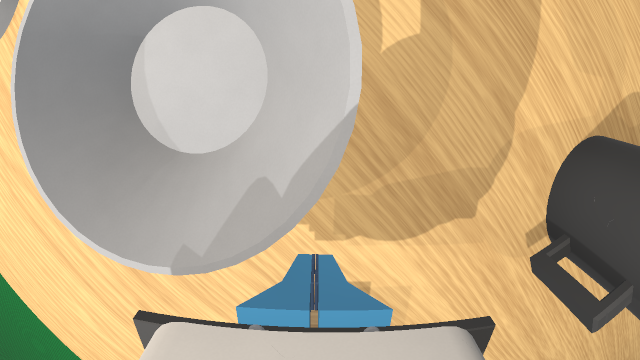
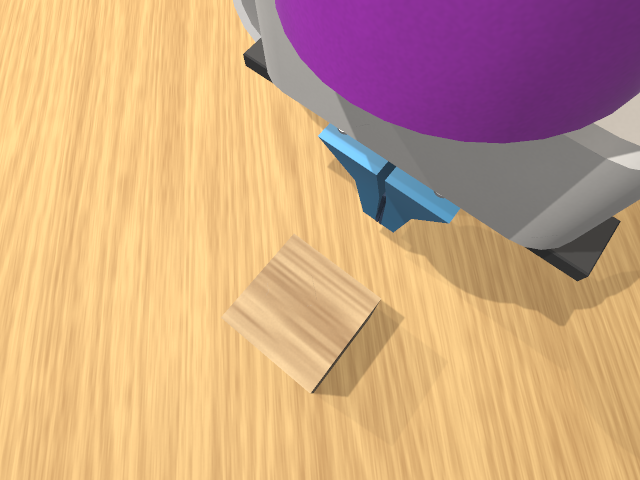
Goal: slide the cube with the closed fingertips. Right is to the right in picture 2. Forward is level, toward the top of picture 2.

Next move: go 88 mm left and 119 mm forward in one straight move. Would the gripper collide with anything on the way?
Yes
